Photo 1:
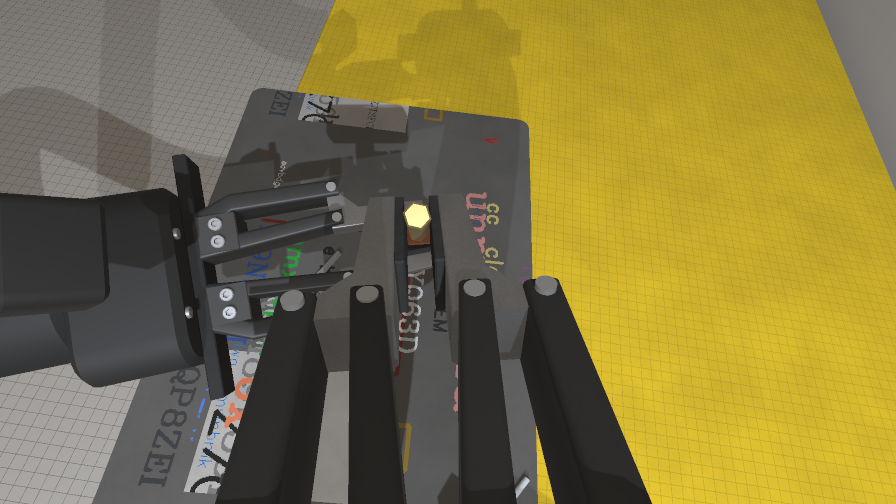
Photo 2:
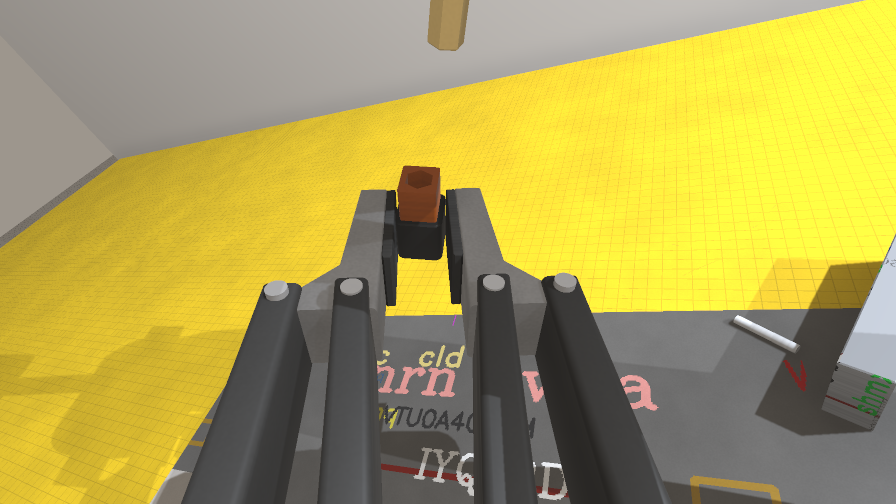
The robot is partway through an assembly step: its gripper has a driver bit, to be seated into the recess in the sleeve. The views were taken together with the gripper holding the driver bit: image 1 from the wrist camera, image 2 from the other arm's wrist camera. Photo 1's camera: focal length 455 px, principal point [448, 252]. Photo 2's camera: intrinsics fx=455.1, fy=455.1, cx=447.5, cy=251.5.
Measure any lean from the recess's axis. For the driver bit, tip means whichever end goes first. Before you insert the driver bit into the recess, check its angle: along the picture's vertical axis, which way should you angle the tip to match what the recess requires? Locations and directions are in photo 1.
Down
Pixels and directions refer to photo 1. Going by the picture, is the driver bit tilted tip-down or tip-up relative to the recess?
tip-up
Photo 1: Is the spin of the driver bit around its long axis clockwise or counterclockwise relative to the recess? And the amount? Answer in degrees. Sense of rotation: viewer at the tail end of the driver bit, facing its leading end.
16° clockwise
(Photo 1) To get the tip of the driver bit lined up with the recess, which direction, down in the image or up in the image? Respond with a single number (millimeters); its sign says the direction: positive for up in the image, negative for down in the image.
6.9
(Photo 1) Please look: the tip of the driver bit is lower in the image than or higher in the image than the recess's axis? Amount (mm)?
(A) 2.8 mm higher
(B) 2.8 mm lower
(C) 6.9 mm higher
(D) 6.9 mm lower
D
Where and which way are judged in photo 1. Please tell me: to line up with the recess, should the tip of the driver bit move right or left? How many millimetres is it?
0.2 mm left
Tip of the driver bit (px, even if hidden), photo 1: [418, 233]
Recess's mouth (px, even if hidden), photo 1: [418, 231]
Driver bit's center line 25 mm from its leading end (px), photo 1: [417, 228]
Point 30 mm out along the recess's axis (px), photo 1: [418, 218]
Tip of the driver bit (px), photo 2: [445, 44]
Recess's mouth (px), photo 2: [419, 179]
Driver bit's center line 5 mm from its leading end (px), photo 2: [448, 18]
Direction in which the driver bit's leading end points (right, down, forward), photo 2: [-0.11, 0.67, 0.74]
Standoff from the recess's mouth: 35.2 mm
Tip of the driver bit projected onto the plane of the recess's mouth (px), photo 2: [445, 181]
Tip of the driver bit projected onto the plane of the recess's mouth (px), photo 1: [418, 245]
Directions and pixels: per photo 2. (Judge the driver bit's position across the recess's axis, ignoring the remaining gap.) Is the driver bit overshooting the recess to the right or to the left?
right
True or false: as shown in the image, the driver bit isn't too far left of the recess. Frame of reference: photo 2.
True
